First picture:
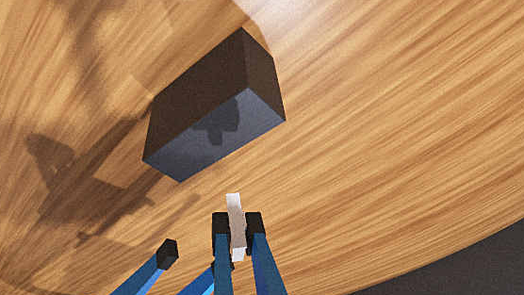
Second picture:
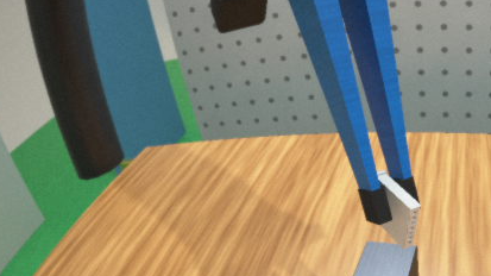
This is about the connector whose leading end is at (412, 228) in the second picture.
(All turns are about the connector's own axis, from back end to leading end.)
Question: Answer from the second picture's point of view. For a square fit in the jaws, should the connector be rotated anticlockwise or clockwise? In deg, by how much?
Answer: 5° anticlockwise
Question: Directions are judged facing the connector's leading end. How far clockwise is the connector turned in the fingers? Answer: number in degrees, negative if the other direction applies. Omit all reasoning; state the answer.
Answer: 5
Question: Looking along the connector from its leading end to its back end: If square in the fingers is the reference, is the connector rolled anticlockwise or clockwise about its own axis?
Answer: Clockwise
